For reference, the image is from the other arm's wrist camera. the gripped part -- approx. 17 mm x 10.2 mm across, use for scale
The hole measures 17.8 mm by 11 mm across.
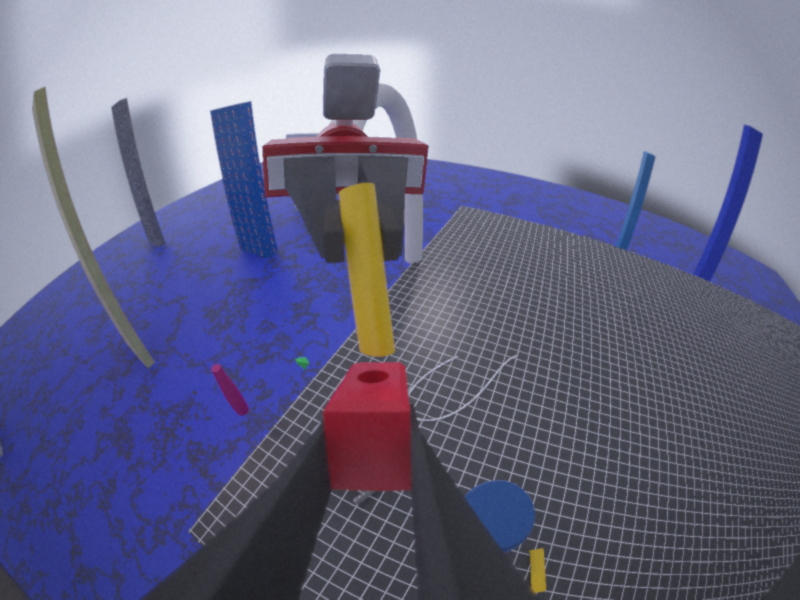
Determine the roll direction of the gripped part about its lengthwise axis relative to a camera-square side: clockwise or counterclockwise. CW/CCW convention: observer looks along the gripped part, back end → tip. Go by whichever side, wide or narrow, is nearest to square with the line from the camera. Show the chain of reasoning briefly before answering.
Across its tip, its midline runs from (363, 353) to (389, 346)
Square to the camera, that would run from (361, 351) to (391, 347)
So it's rolled about 25° counterclockwise
Answer: counterclockwise

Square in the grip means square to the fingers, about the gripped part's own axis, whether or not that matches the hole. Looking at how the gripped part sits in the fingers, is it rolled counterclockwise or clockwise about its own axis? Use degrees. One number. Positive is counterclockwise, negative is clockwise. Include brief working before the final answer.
Across its tip, its midline runs from (363, 353) to (389, 346)
Square in the fingers, that would run from (361, 352) to (391, 347)
So it's rolled about 19° counterclockwise
Answer: 19

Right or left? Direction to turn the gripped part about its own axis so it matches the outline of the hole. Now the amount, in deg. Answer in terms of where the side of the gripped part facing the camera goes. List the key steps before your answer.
Across its tip, its midline runs from (363, 353) to (389, 346)
Matched to the hole, that would run from (361, 351) to (391, 348)
So it's rolled about 31° right
Answer: left, 31°

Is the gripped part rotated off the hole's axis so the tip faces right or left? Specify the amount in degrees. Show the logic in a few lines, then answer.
Tip at (376, 349)
50 mm back along its center line: (357, 200)
If it were straight, that would be at (373, 202)
The difference has a component of 16.2 px left
At about 3.0 px/mm, that's 16.2 / 3.0 = 5.4 mm
Its back end leans asin(5.4 / 50) = 6° that way, so its tip points right
Answer: right, 6°

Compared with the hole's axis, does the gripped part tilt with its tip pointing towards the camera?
no

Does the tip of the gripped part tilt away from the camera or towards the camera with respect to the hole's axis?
away

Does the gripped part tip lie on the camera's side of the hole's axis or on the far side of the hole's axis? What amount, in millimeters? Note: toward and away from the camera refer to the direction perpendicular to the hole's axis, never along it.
camera's side, 1.3 mm
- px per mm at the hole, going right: 2.9
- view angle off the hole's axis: 75°
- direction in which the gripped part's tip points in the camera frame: [0.12, 0.98, 0.14]
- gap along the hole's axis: 9.5 mm
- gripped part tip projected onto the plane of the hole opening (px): (377, 377)
